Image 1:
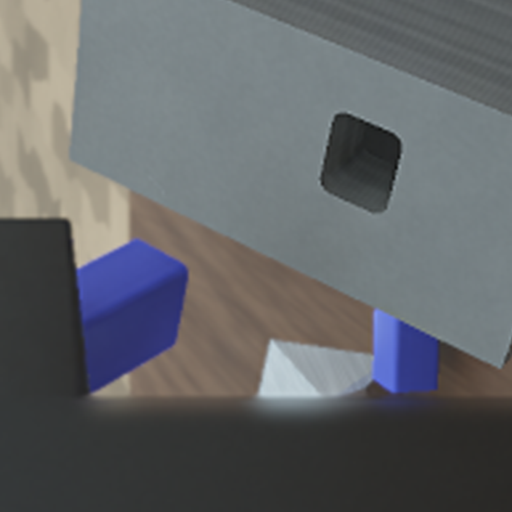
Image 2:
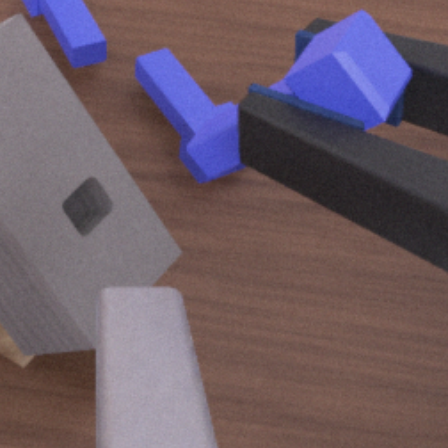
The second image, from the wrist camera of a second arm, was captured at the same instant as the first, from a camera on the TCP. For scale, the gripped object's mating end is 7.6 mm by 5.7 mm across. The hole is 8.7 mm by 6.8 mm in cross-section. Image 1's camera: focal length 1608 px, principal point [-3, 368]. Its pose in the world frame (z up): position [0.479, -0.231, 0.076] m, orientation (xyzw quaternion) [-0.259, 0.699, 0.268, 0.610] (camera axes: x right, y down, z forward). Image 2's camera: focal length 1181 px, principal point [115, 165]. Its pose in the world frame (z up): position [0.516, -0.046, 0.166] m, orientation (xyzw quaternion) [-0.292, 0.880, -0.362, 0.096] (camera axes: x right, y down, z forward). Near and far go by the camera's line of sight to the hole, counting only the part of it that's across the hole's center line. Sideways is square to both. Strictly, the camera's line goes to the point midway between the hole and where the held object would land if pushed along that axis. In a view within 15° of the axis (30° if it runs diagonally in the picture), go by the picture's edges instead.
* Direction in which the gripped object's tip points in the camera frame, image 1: [0.68, -0.37, 0.63]

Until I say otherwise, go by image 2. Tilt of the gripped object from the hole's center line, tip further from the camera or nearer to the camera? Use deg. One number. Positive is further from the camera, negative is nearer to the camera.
-5
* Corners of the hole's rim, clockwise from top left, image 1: [335, 107], [405, 138], [384, 218], [317, 188]
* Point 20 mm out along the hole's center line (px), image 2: [169, 185]
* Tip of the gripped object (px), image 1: [153, 293]
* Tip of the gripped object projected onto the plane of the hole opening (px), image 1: [338, 127]
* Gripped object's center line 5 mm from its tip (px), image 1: [111, 316]
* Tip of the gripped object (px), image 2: [209, 148]

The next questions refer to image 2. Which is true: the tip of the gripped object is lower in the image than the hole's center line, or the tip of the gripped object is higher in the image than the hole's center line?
Higher

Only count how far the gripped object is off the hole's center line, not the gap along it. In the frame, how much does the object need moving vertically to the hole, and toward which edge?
3.5 mm, toward the bottom edge

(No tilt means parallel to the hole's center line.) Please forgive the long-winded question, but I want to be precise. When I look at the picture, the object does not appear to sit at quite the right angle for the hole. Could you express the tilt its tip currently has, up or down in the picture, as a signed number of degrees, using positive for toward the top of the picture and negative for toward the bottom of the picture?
-9°
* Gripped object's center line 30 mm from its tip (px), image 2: [375, 63]
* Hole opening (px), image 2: [88, 206]
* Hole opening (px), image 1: [360, 164]
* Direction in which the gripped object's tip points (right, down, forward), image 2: [-0.62, 0.34, 0.71]
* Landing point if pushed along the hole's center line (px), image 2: [88, 182]

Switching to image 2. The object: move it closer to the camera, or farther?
Closer

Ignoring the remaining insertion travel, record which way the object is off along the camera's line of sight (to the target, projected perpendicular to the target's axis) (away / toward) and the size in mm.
Away, 1.3 mm
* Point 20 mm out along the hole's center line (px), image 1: [239, 277]

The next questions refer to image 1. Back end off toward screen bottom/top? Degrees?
Toward screen top, 9°
